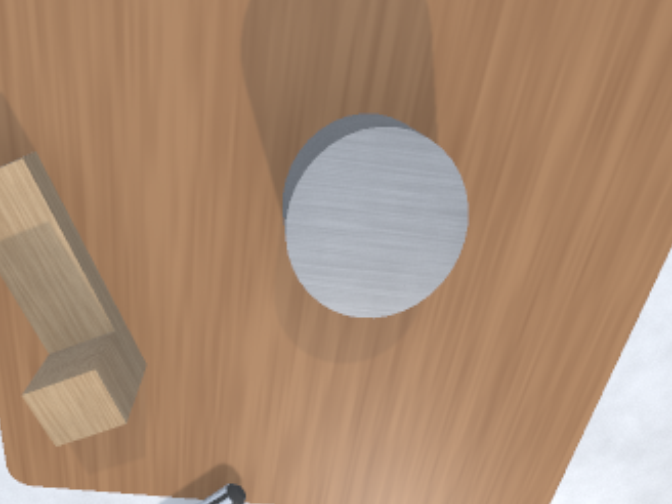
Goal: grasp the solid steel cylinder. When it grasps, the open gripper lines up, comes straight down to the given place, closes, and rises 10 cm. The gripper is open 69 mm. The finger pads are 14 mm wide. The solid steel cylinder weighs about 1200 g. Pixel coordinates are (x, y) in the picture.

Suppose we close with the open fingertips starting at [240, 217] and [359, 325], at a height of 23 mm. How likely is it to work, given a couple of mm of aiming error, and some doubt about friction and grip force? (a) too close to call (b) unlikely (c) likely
b
